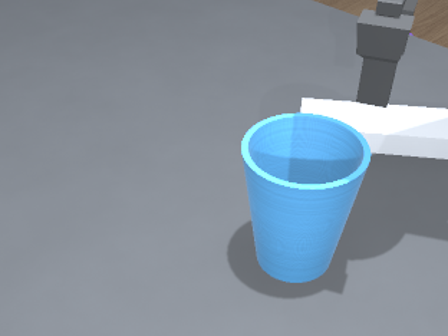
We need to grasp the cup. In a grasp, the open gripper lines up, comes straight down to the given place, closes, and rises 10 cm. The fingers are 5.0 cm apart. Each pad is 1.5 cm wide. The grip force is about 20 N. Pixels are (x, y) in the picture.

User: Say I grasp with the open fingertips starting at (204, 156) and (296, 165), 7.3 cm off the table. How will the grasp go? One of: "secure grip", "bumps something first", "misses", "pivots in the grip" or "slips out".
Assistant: secure grip
